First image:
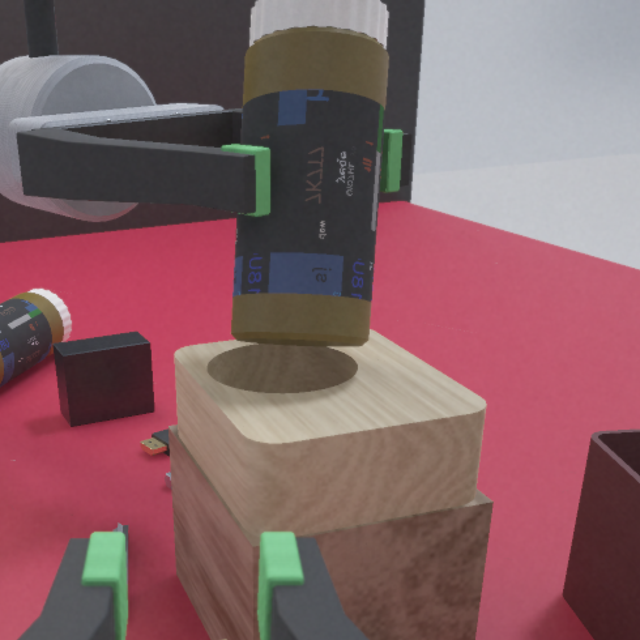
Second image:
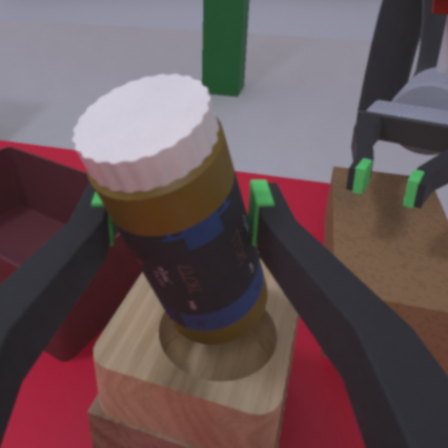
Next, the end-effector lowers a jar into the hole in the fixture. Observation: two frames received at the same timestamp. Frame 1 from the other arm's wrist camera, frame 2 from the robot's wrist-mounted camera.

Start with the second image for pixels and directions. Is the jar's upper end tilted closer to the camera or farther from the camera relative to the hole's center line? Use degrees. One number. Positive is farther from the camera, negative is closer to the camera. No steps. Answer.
-15.6
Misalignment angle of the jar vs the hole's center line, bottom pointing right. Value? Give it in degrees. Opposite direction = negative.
14.3
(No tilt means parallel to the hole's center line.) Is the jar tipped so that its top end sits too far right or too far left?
left
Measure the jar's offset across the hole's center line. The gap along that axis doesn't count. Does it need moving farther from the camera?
No.
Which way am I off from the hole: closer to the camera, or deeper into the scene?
Deeper into the scene.
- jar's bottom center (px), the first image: [299, 342]
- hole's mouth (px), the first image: [281, 366]
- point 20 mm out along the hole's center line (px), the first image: [282, 311]
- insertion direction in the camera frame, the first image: [0.03, 0.88, 0.47]
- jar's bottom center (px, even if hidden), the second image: [217, 297]
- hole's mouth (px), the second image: [217, 329]
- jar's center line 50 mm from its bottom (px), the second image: [188, 229]
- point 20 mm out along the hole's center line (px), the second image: [219, 296]
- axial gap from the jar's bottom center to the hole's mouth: 1.09 cm
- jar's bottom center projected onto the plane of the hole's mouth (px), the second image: [216, 314]
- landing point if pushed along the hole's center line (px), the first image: [298, 372]
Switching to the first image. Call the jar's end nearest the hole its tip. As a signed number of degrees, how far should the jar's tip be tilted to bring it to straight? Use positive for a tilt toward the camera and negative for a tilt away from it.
-20.9°
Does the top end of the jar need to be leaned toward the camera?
Yes
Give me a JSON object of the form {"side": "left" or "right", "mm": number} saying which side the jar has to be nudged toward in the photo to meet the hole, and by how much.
{"side": "left", "mm": 5.9}
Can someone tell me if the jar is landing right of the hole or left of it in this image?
It's landing right of it.
